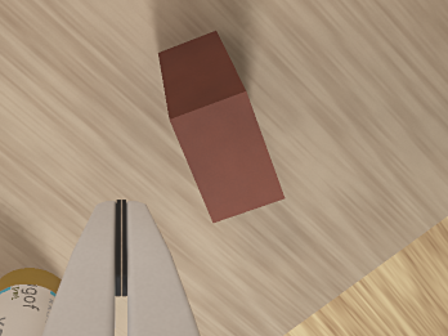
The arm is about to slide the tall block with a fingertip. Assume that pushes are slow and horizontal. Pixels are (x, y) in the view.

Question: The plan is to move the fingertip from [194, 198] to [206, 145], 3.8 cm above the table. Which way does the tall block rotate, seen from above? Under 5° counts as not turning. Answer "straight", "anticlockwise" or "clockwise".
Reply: straight
